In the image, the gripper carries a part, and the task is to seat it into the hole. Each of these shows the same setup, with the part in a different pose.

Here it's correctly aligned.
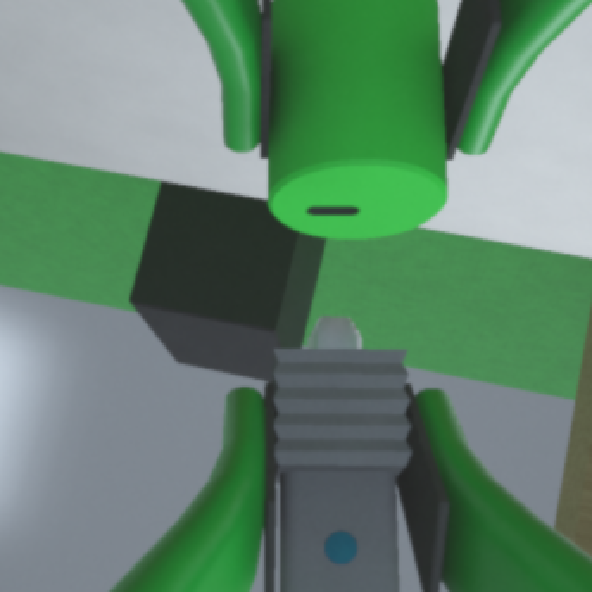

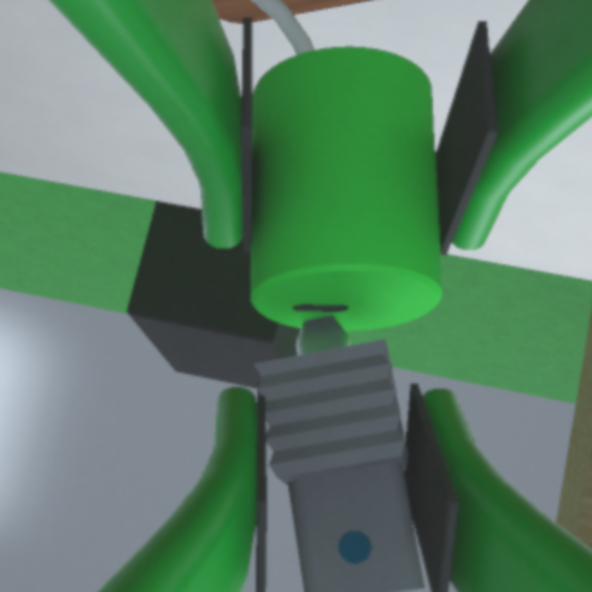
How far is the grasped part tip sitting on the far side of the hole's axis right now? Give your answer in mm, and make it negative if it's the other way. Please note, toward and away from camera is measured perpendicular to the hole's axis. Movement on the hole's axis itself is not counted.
4.1
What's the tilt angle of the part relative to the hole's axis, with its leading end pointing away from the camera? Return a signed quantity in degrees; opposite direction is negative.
-1
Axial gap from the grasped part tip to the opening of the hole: 0.5 mm

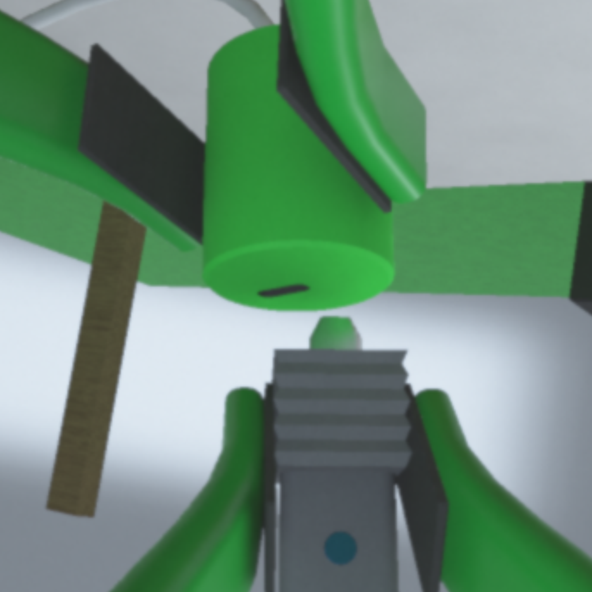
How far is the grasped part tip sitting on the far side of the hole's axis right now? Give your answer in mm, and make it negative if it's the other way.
4.6
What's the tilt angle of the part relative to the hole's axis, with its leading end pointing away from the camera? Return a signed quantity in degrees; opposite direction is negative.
0
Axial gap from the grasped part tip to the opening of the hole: 3.2 mm

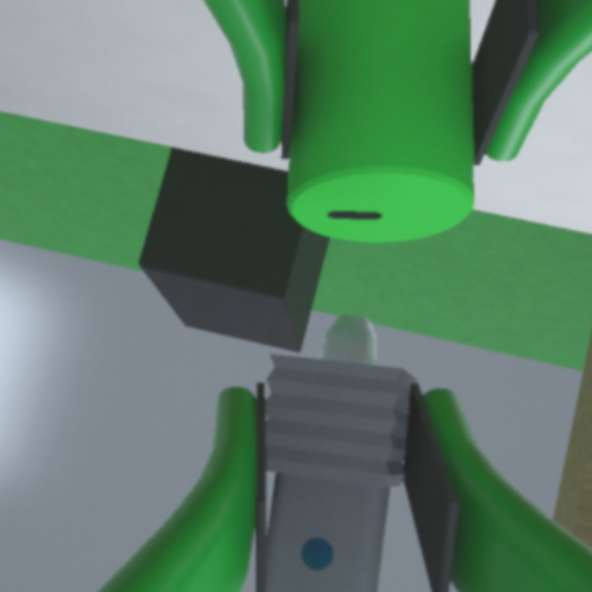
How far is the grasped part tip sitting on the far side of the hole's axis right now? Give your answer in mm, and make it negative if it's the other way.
0.0
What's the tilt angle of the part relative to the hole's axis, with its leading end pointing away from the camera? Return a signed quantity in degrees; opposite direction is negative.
-9
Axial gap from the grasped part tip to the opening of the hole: 17.6 mm

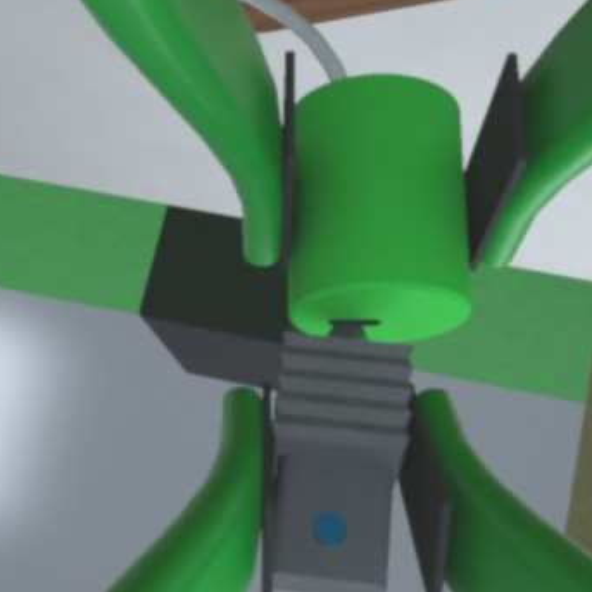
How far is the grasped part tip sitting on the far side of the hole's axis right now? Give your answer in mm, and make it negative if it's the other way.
0.9
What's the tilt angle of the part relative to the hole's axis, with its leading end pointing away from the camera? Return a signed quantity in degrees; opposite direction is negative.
15
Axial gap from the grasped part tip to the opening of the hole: 0.6 mm

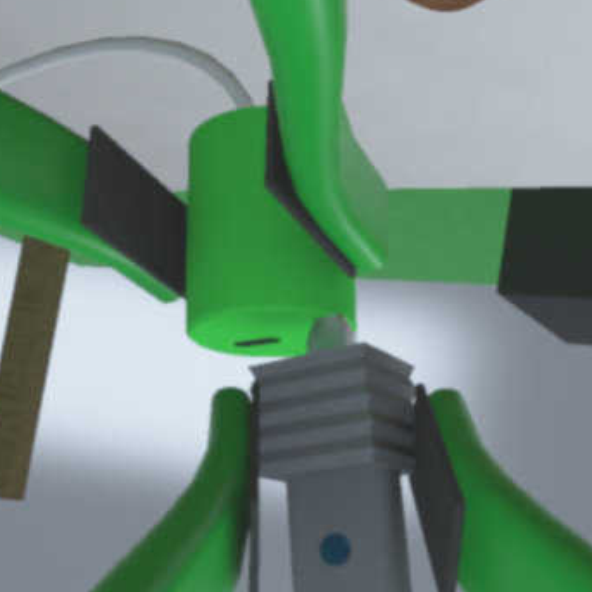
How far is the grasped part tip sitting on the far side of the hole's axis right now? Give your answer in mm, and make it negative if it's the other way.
-15.1
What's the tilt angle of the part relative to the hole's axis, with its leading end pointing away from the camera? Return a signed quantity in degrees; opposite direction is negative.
0
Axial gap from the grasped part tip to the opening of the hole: 0.3 mm

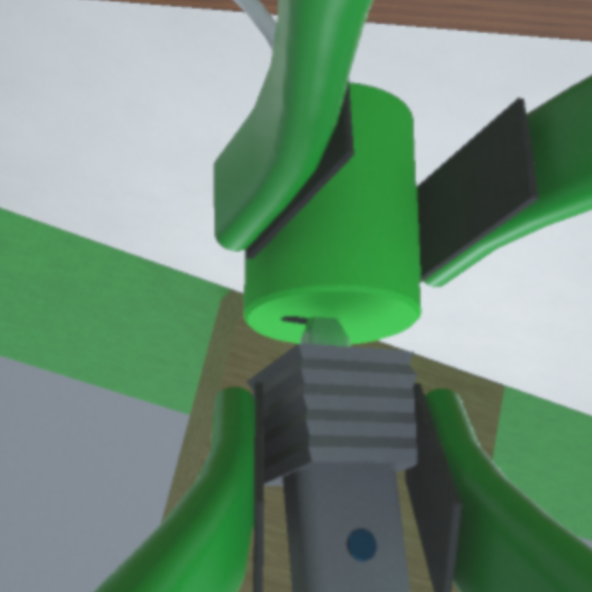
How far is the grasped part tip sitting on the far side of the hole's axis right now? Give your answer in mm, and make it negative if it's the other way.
-4.6
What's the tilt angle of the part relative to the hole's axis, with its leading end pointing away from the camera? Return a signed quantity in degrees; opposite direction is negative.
1
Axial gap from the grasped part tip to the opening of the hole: 1.2 mm

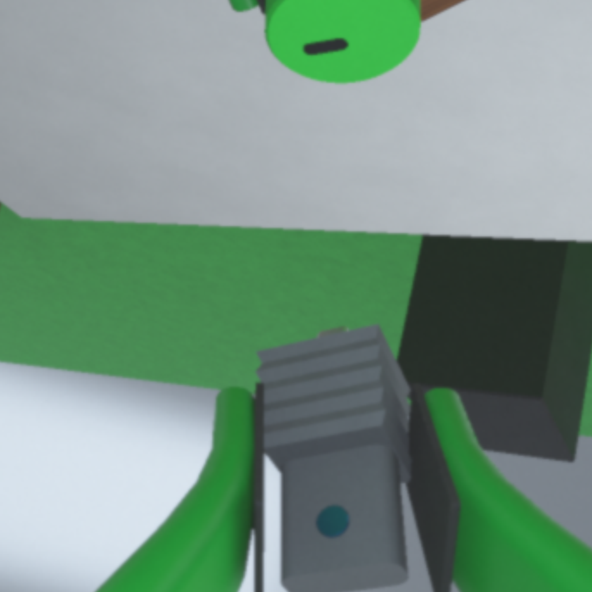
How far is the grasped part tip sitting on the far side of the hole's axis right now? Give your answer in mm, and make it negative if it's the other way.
-1.7
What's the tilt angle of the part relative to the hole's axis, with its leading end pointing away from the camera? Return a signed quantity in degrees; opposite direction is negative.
13
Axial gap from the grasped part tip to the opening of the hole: 62.9 mm
